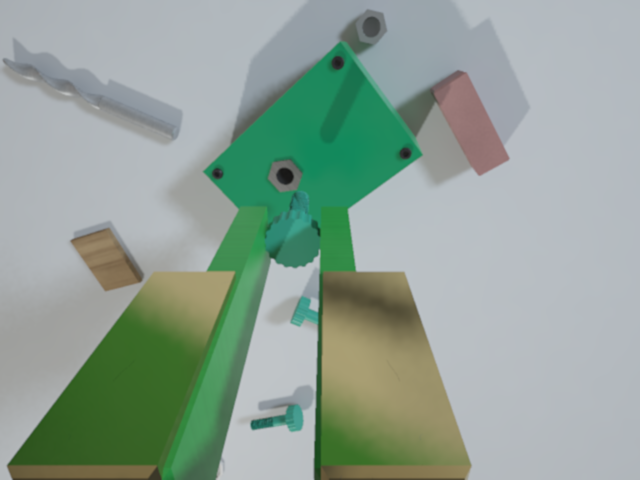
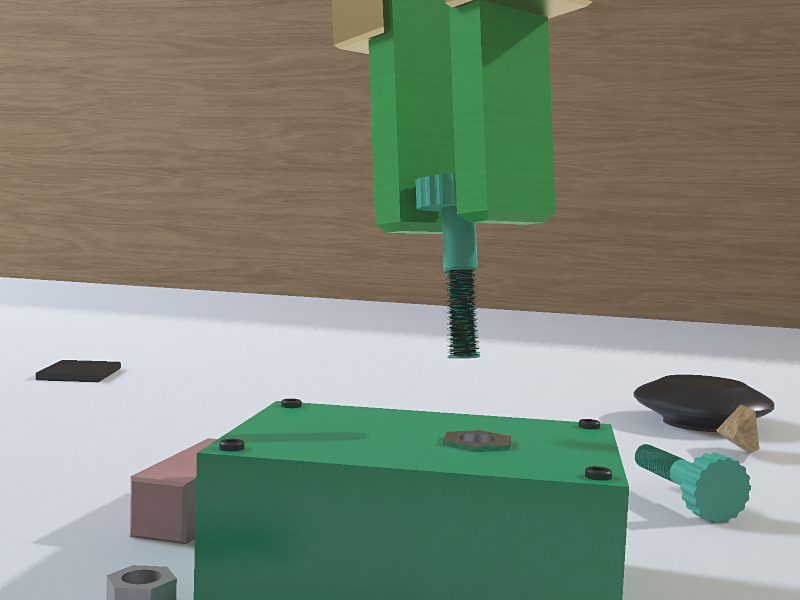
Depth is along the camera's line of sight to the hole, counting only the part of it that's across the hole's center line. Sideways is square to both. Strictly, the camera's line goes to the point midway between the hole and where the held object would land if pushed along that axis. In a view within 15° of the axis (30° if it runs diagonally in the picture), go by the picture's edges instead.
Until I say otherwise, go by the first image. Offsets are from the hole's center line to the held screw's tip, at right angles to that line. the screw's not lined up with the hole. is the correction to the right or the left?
to the left
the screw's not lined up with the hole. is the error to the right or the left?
to the right
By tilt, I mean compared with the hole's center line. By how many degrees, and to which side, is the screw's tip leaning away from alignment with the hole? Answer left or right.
5.9 degrees, left
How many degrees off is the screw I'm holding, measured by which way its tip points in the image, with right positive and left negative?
-5.9°
